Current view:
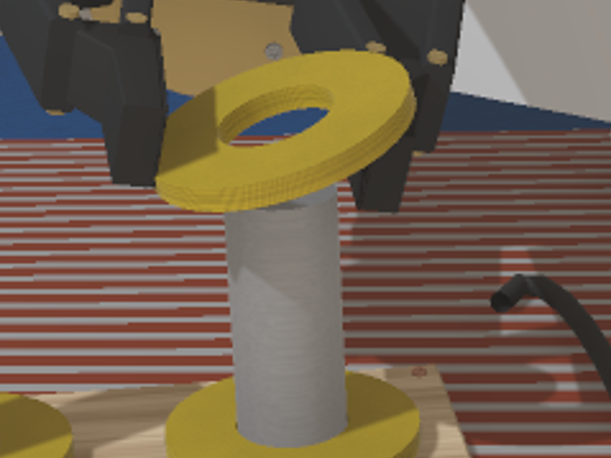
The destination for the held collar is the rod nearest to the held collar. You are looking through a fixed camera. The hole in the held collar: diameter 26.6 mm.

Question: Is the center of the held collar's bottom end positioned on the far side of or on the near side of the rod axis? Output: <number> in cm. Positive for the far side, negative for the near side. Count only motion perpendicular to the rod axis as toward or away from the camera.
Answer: -0.79
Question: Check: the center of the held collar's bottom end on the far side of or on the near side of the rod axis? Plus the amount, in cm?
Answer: Near side, 0.79 cm
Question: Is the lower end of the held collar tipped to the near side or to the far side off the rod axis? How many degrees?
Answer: Far side, 9.0°
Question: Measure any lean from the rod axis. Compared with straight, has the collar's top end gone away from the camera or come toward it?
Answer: Toward
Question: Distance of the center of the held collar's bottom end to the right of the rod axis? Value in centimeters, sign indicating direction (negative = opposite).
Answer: +0.13
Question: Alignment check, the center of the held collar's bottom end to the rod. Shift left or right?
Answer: Left
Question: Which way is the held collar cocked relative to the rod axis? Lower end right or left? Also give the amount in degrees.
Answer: Right, 14.5°
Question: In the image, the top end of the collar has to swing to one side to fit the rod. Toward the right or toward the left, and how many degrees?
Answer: Toward the right, 14.5°
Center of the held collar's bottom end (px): [282, 138]
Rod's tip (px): [280, 191]
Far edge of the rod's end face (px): [279, 174]
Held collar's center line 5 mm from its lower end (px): [276, 118]
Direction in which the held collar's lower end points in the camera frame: [0.29, 0.86, 0.42]
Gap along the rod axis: 1.48 cm
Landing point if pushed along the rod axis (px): [286, 202]
